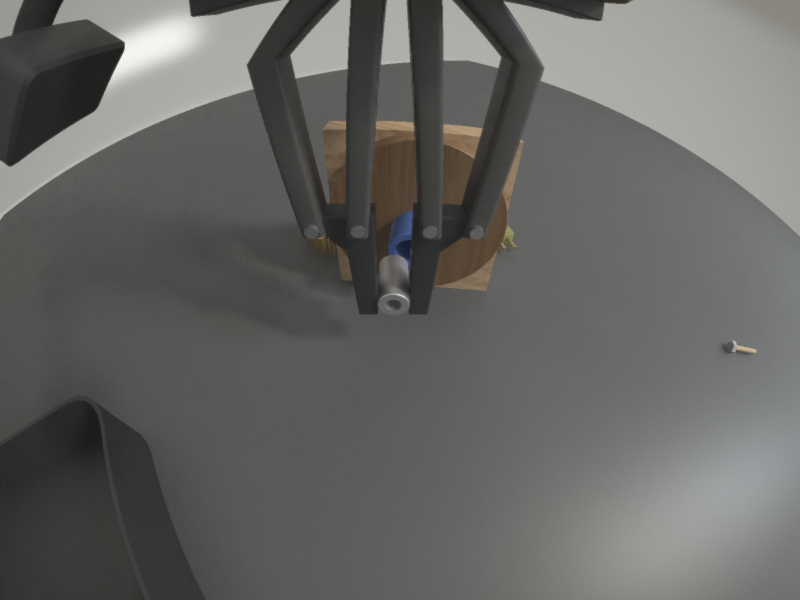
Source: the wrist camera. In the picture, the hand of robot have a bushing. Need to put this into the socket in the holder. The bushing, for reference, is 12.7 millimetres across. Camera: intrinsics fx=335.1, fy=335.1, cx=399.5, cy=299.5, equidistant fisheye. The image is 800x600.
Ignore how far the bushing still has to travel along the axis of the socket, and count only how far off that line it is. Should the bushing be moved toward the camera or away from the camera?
toward the camera
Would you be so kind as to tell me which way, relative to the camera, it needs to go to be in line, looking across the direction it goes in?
Toward the camera
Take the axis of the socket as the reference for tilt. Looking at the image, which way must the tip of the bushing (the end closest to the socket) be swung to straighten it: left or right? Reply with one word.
right
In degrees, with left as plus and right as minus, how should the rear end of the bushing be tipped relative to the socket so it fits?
+5°
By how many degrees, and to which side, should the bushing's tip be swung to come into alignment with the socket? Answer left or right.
5 degrees, right
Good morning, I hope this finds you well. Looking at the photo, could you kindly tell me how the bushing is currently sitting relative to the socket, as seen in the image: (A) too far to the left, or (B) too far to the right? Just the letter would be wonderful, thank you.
A
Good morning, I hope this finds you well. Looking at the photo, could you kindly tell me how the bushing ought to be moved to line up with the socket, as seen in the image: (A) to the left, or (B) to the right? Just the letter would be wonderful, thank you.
B
